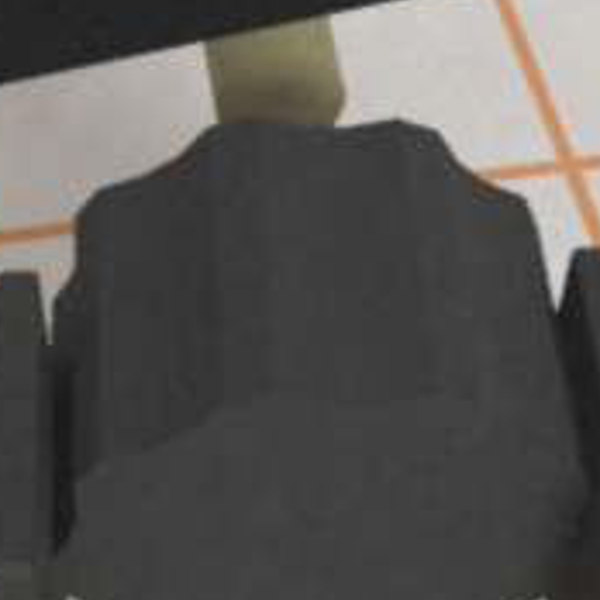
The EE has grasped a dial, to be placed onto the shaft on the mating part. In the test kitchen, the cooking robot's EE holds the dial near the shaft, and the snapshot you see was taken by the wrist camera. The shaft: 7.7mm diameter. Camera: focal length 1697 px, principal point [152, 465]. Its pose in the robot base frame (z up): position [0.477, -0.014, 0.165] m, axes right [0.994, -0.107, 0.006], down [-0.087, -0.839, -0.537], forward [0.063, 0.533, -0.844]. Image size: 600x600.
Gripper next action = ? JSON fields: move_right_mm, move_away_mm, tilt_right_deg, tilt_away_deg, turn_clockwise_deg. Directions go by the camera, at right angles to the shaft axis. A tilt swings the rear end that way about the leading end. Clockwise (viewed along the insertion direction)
{"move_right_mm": 1.3, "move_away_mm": -0.6, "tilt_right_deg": 5, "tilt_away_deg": 2, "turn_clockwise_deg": 0}
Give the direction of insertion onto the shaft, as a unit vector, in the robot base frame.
[0.00, 1.00, -0.02]
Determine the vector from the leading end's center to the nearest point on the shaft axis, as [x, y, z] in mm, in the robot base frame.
[1.1, 0.0, 0.8]
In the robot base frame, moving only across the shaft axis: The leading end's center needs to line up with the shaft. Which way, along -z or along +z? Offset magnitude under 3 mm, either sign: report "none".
none
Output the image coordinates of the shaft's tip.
[281, 104]
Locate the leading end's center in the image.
[294, 286]
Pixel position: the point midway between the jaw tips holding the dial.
[297, 369]
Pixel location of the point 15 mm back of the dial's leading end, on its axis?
[316, 517]
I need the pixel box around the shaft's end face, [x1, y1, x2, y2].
[216, 54, 346, 151]
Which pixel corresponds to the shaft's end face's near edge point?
[271, 57]
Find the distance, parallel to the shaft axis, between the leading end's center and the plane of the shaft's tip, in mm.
13 mm
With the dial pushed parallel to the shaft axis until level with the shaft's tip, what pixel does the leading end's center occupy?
[260, 116]
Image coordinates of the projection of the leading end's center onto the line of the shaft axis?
[316, 275]
